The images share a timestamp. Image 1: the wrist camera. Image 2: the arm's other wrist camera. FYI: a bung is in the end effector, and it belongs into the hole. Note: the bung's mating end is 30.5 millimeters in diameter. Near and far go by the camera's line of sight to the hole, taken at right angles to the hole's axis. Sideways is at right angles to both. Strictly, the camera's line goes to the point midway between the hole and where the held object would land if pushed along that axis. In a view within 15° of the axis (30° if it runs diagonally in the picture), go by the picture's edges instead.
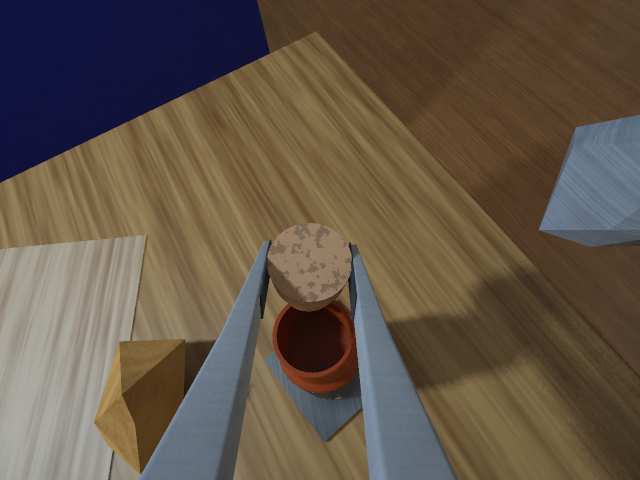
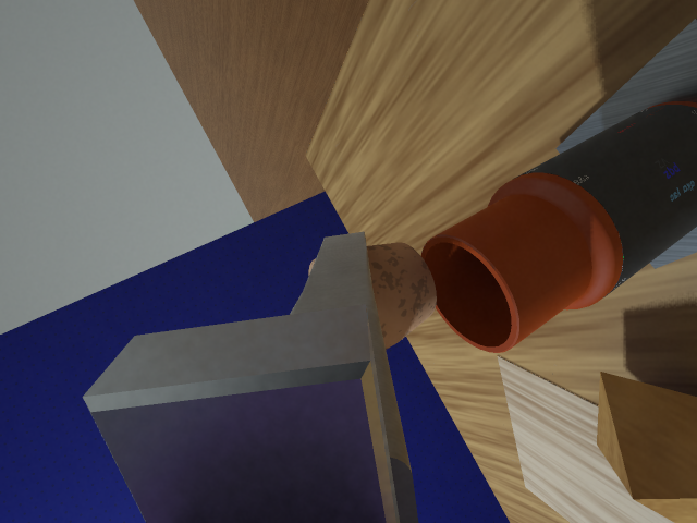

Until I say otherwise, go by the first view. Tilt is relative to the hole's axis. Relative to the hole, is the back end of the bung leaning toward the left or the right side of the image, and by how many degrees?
Toward the right side, 7.1 degrees
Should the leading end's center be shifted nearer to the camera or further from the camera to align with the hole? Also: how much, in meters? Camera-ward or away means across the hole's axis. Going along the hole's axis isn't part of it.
0.0206 m nearer
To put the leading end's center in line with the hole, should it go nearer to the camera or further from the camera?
Nearer
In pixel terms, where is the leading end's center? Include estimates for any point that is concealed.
(308, 283)
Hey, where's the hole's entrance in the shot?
(312, 333)
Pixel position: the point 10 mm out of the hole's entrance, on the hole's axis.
(310, 328)
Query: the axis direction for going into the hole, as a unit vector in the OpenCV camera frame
[0.10, 0.43, 0.90]
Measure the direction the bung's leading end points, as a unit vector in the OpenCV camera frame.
[-0.04, 0.43, 0.90]
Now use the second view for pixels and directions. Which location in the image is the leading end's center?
(409, 280)
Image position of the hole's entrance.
(463, 295)
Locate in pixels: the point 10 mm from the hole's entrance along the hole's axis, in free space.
(435, 313)
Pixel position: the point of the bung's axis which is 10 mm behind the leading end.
(382, 292)
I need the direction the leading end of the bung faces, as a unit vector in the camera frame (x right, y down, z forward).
[0.86, -0.31, 0.41]
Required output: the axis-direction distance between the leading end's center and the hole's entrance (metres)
0.0018
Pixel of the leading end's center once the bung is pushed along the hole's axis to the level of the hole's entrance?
(414, 278)
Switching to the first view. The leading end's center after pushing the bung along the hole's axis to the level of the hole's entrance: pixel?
(309, 285)
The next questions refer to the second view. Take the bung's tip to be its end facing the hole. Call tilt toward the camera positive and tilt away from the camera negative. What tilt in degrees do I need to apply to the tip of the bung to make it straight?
+4.4°
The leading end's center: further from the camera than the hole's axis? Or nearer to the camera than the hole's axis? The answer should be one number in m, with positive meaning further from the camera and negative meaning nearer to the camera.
0.0185
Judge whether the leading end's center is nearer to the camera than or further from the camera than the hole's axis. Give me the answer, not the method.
Further
